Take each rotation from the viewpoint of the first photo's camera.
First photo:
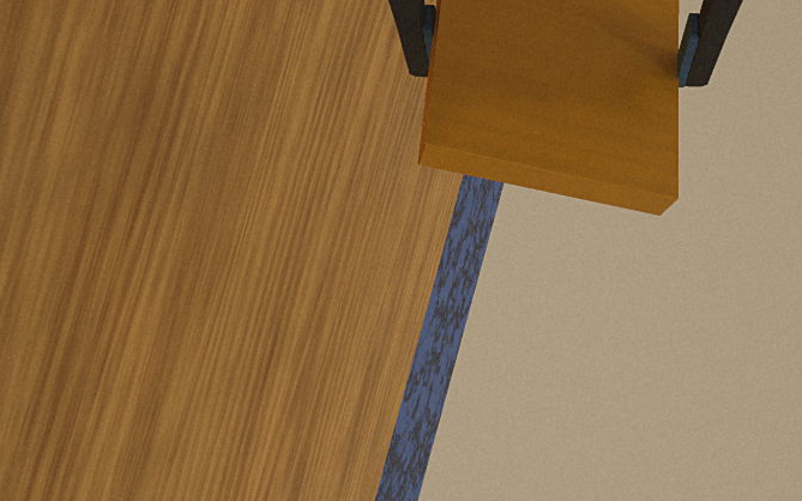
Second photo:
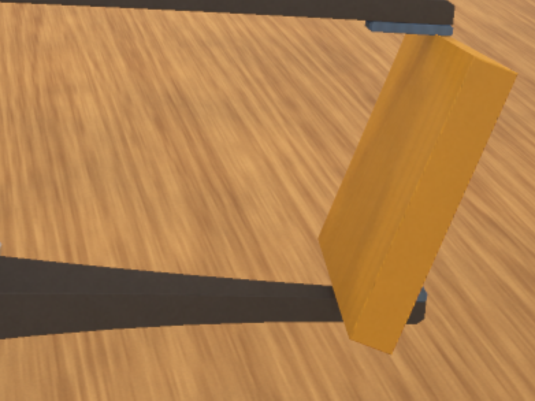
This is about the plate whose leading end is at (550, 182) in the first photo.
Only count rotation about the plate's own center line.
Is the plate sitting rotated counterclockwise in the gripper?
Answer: no
